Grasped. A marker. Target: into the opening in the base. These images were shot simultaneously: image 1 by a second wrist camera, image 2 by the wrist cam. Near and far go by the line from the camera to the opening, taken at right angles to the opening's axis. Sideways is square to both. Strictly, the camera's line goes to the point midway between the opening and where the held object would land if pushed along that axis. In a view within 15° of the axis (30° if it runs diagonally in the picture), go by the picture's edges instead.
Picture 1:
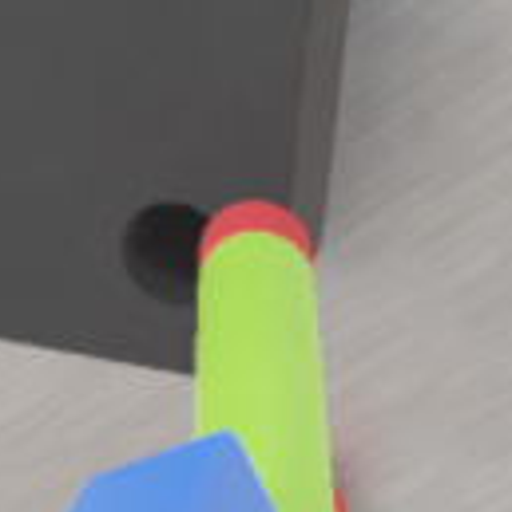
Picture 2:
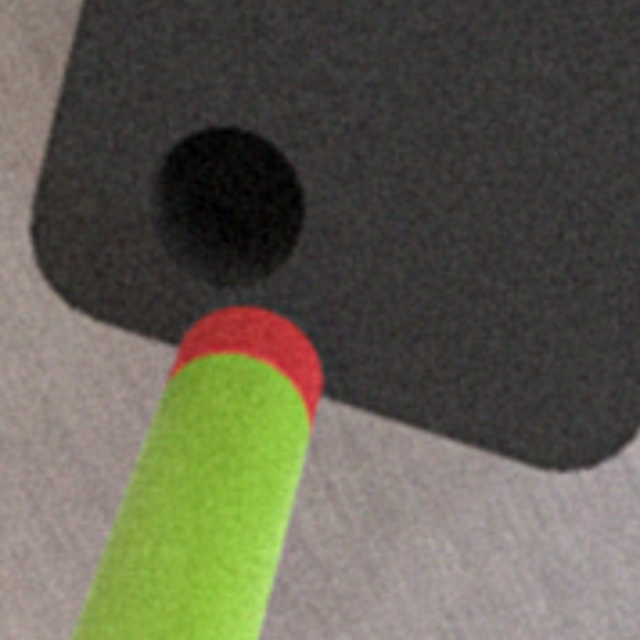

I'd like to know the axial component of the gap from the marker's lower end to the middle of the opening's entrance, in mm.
7.7 mm
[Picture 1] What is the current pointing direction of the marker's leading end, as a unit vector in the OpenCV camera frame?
[-0.11, -0.59, 0.80]
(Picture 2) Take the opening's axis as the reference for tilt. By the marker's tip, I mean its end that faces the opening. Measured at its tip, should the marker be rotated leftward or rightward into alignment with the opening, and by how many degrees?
Leftward, 4°
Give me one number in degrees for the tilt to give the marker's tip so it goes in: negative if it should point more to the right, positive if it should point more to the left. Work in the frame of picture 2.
+4°
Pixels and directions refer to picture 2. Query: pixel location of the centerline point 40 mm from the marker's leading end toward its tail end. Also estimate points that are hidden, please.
(173, 614)
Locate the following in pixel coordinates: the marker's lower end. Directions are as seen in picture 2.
(249, 371)
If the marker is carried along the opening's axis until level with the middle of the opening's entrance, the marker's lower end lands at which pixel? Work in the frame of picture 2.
(257, 350)
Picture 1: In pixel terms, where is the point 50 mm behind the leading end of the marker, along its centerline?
(261, 462)
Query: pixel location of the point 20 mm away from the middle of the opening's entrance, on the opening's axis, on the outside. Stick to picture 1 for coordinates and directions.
(133, 321)
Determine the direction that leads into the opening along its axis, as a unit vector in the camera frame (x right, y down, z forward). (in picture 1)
[0.10, -0.56, 0.82]
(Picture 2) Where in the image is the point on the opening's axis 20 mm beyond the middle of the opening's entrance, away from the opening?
(203, 255)
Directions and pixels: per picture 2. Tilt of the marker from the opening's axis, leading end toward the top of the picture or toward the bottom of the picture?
Up
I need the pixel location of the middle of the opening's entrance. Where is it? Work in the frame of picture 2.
(226, 208)
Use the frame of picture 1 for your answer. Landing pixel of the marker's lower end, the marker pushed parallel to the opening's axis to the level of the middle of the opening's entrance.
(268, 226)
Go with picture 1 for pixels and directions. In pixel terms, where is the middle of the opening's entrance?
(176, 255)
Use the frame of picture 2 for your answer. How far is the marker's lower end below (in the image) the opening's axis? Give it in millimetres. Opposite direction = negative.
12.4
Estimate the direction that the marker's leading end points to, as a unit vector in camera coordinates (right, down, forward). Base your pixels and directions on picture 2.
[0.09, -0.62, 0.78]
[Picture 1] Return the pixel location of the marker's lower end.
(255, 250)
